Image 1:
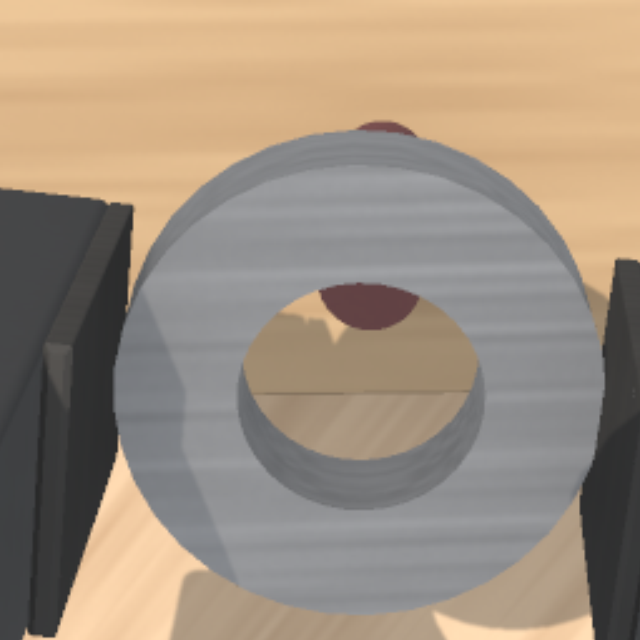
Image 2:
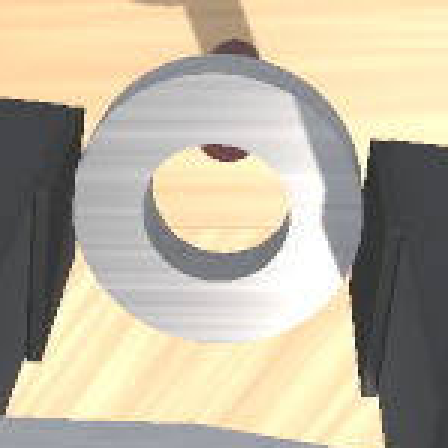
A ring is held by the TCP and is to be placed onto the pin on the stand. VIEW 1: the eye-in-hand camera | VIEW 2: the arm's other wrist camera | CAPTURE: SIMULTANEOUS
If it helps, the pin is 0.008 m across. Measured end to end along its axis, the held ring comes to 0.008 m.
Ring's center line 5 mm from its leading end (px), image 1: [361, 380]
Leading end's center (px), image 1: [360, 352]
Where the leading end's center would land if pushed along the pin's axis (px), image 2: [227, 139]
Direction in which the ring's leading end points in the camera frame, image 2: [0.02, -0.36, 0.93]
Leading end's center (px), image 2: [222, 187]
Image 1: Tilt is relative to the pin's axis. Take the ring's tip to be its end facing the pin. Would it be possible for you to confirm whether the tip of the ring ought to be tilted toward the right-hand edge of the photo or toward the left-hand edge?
It ought to be tilted toward the right-hand edge.
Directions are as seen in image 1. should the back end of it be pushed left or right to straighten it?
left
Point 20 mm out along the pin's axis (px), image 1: [359, 380]
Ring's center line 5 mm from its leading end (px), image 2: [218, 203]
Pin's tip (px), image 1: [370, 282]
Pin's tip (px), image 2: [227, 133]
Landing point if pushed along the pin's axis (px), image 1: [369, 271]
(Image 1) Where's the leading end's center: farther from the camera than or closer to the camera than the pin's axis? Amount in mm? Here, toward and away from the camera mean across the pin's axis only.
Closer, 0.8 mm
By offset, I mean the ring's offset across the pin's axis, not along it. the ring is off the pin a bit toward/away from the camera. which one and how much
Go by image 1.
toward, 0.8 mm
